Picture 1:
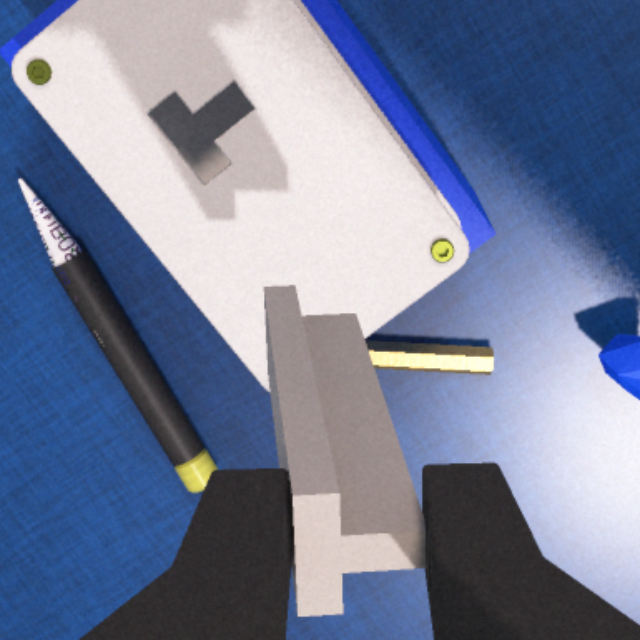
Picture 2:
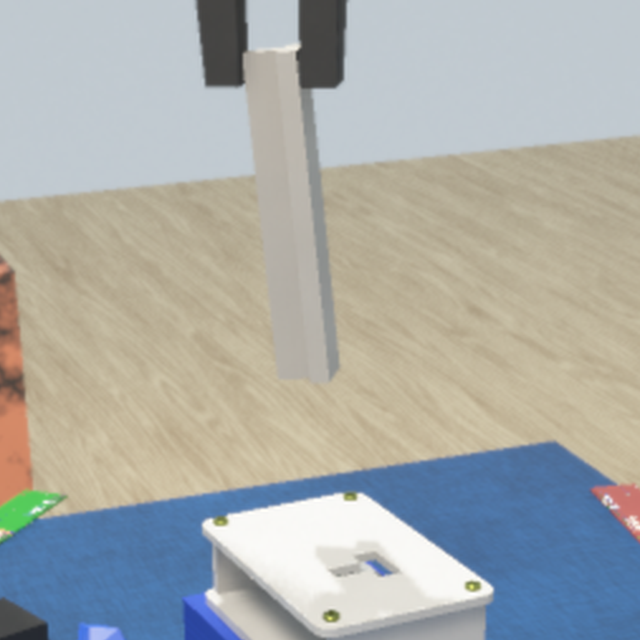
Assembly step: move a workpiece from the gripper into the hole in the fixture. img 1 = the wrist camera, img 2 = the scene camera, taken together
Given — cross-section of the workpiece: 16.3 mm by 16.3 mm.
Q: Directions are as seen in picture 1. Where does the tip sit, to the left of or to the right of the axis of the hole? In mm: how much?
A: 21 mm right

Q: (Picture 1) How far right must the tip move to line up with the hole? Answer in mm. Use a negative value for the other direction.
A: -21

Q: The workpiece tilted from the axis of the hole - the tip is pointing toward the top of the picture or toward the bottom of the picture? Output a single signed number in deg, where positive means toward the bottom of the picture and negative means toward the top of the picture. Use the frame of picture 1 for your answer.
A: -2.1

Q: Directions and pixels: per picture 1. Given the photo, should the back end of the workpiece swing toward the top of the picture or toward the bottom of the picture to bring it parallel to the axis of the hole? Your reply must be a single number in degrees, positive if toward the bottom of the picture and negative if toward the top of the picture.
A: -2.1

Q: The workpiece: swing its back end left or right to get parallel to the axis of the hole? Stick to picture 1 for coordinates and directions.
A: Left

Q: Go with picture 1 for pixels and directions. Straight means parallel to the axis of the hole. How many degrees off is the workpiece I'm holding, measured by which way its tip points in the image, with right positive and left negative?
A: -4.9°

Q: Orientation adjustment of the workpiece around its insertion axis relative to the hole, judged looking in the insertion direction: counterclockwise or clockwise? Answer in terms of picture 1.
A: counterclockwise

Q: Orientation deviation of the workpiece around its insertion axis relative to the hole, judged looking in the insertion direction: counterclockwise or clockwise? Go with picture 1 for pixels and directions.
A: clockwise

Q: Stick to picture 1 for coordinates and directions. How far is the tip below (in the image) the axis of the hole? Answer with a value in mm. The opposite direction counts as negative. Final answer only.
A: 30

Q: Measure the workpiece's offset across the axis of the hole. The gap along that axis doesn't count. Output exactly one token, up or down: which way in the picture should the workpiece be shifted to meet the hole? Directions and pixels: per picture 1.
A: up
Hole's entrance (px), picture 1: [209, 123]
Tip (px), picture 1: [311, 328]
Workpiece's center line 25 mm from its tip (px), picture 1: [321, 373]
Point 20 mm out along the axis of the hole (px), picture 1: [201, 136]
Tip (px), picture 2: [307, 376]
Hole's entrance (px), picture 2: [360, 566]
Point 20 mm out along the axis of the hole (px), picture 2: [359, 500]
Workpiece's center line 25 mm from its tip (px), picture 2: [298, 291]
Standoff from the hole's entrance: 46 mm
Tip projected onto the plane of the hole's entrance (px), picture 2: [311, 522]
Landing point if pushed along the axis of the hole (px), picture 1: [315, 271]

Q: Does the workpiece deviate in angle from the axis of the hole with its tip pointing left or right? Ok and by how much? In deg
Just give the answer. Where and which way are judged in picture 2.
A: 4.3 deg right

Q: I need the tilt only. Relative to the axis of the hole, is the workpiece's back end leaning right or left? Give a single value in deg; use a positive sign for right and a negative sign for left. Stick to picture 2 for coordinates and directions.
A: -4.3
